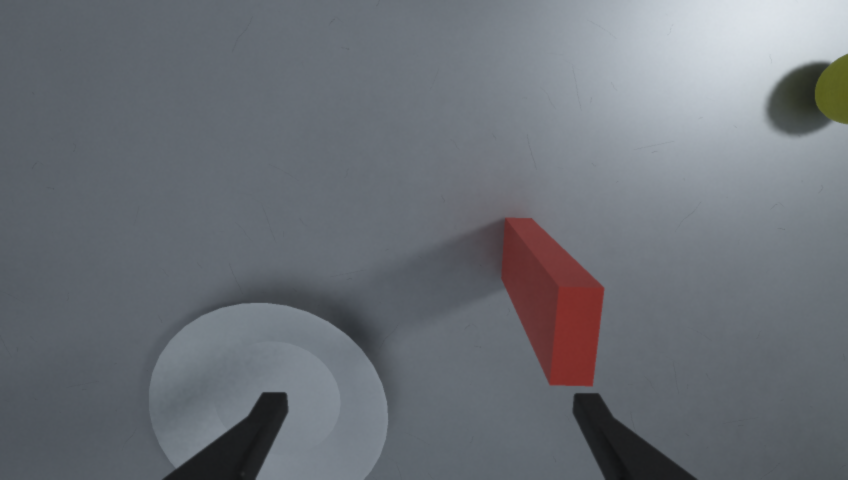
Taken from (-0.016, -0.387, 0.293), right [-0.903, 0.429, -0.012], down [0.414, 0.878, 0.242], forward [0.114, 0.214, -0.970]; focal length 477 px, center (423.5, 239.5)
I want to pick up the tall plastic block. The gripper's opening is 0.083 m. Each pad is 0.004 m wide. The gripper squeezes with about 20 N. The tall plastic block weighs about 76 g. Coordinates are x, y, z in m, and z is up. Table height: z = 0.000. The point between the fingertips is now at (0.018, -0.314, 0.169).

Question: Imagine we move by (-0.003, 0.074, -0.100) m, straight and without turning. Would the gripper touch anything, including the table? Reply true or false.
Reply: false
